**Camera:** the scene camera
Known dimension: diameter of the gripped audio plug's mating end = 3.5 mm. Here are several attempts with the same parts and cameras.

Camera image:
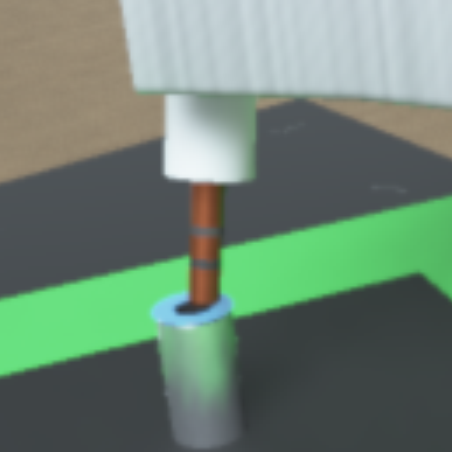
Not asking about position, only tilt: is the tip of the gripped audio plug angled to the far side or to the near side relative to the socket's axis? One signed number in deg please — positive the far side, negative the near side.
-13.3
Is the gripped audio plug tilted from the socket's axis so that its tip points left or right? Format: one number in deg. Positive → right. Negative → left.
-10.3
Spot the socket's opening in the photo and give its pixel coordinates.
(192, 308)
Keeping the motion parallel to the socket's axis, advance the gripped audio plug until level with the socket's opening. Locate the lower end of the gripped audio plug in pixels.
(204, 309)
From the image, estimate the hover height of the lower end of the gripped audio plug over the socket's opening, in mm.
0.5 mm

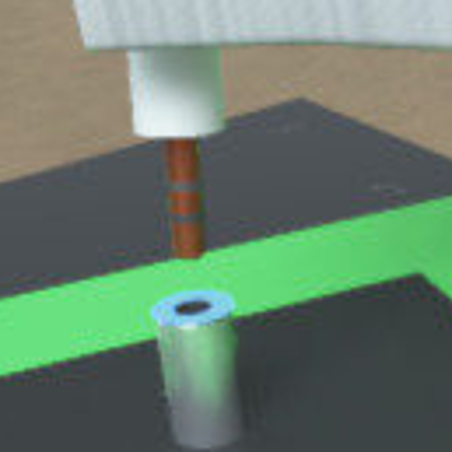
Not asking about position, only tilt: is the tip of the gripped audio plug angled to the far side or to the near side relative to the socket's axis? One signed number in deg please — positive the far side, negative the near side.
-8.4
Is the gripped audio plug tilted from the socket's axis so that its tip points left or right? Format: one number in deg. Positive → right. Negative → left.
-3.8
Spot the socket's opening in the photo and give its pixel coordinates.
(192, 308)
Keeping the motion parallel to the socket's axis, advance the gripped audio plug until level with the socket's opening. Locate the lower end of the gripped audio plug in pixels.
(198, 310)
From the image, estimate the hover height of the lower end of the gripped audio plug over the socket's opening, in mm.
6.1 mm

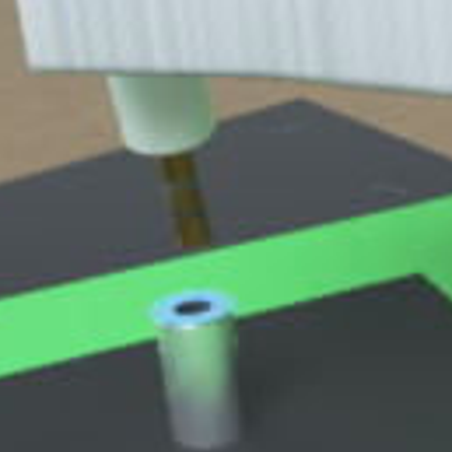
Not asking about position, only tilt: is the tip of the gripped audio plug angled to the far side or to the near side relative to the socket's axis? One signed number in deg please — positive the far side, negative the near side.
10.1
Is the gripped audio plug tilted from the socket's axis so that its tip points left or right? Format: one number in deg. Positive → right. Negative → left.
4.1
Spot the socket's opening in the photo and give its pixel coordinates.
(192, 308)
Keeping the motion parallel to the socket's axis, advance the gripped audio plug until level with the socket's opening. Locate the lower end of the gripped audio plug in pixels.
(205, 307)
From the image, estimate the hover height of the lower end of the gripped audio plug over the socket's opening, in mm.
7.4 mm

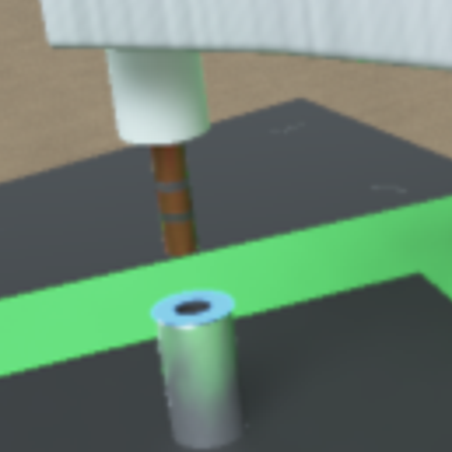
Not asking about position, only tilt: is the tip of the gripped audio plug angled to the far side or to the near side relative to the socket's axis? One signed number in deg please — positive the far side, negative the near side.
-0.6
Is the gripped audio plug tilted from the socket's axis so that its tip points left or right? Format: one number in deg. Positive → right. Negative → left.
-0.2
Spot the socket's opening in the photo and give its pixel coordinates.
(192, 308)
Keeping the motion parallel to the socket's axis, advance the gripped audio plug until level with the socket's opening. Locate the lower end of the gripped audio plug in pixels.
(191, 309)
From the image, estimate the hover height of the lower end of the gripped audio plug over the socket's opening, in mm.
6.5 mm
